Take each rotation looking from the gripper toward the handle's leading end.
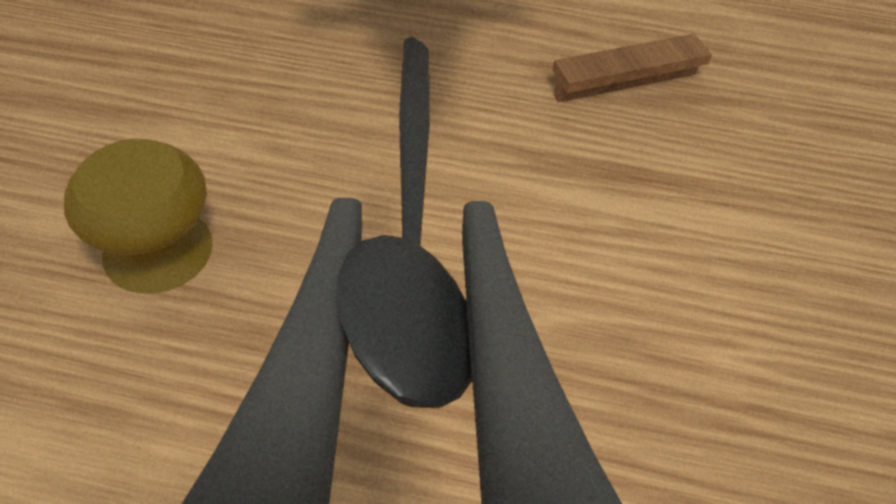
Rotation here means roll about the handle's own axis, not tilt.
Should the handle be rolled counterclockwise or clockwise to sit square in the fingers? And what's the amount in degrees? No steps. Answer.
counterclockwise, 29.8 degrees
